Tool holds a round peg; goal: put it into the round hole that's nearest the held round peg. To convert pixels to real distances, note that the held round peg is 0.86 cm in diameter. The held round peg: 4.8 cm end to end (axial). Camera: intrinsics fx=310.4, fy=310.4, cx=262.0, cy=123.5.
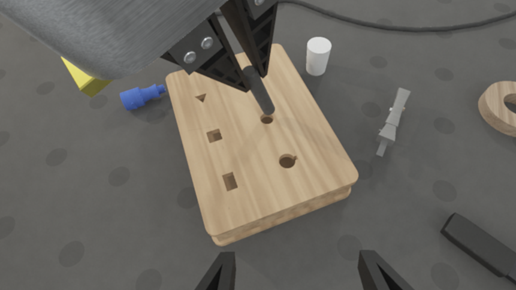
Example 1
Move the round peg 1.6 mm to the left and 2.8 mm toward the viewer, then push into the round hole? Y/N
No. Tilt the round peg's top 12 deg to the right and 10 deg away from the viewer, pivoting on its lower end. Then make that move, and guide it straight in.
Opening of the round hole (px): (267, 118)
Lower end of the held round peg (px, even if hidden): (269, 109)
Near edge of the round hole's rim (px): (267, 123)
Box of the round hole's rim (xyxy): [260, 113, 273, 123]
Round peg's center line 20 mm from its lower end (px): (261, 95)
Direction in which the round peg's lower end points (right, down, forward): [0.25, 0.39, 0.89]
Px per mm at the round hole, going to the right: 1.5
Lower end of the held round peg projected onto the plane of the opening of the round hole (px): (269, 114)
